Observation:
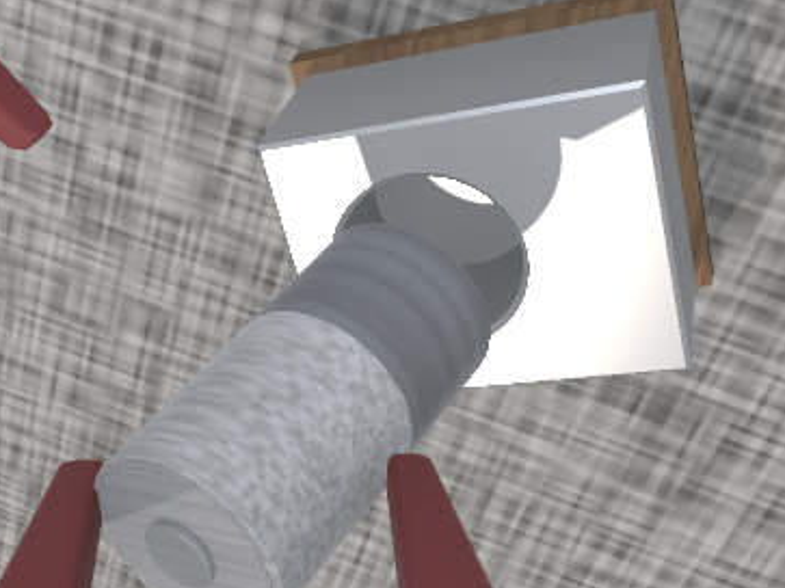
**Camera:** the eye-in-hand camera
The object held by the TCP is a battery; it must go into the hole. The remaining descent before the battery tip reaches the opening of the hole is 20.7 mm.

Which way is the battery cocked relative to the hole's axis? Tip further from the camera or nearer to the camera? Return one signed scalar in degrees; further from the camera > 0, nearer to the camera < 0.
-13
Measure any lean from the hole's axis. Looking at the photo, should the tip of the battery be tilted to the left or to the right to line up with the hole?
To the left.
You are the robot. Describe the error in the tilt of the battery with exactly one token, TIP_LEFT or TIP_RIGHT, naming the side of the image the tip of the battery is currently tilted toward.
TIP_RIGHT
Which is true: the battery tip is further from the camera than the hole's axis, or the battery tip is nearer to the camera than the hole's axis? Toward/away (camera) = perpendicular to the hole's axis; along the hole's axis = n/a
Nearer
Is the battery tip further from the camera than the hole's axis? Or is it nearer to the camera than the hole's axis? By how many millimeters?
4.8 mm nearer
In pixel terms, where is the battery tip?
(403, 305)
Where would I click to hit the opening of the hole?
(428, 264)
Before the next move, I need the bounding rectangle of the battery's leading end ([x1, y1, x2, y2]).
[321, 221, 491, 383]
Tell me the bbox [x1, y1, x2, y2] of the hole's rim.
[338, 179, 522, 344]
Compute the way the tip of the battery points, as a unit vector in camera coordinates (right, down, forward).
[0.55, -0.56, 0.62]
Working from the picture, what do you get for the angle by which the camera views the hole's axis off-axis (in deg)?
30
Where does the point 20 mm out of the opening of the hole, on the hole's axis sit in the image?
(401, 333)
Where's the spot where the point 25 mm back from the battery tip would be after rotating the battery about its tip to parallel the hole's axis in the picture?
(362, 409)
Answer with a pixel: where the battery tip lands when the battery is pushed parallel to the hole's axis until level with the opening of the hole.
(431, 235)
